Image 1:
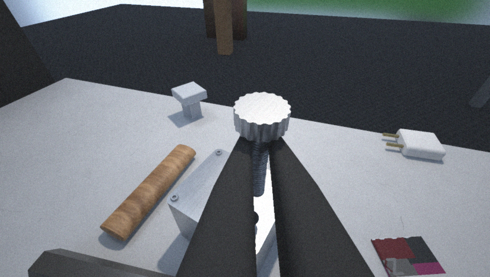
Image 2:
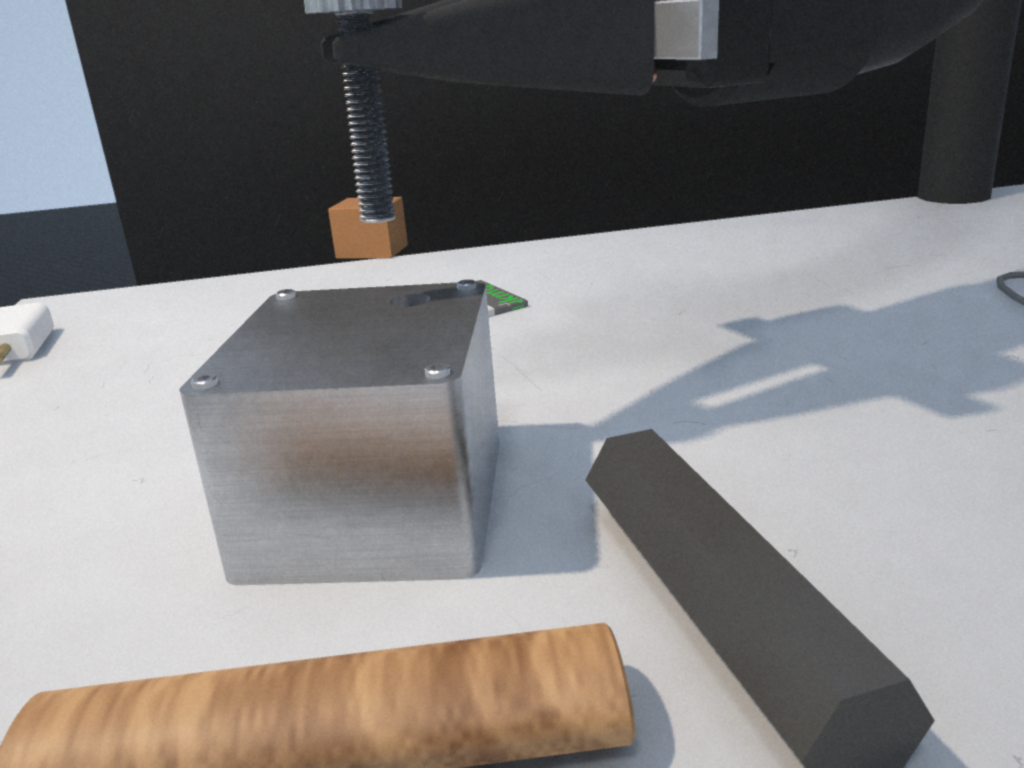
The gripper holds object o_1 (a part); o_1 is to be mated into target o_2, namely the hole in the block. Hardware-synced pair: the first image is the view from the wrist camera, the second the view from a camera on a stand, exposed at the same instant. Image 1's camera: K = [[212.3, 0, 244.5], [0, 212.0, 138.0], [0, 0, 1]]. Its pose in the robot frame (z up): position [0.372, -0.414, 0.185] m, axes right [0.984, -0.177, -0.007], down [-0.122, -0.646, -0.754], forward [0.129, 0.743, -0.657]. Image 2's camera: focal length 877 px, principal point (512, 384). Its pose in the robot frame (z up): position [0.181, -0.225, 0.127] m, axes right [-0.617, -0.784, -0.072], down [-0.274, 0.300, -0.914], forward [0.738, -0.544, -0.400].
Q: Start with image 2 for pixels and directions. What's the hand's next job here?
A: Move the part 5.9 mm right and 1.7 mm toward the camera. Then guide it straight in.

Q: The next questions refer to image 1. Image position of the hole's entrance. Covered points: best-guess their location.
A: (250, 217)

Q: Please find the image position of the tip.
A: (256, 190)

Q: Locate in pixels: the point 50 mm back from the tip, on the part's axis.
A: (260, 128)

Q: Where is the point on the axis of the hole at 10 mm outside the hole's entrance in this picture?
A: (250, 209)

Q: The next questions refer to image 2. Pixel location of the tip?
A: (377, 219)

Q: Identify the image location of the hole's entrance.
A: (409, 300)

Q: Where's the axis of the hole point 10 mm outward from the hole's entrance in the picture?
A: (405, 265)

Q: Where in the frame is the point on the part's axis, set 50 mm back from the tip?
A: (355, 20)

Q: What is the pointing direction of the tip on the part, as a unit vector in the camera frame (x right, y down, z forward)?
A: [0.05, 0.92, 0.38]

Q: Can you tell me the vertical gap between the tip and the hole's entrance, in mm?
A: 23.3 mm

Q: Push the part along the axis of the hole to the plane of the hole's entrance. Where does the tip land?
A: (388, 300)

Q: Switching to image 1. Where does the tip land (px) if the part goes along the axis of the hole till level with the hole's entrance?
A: (255, 210)

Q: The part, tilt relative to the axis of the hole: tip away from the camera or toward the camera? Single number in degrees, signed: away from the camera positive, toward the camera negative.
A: 1

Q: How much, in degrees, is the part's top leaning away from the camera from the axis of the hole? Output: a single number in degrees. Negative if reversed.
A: -1
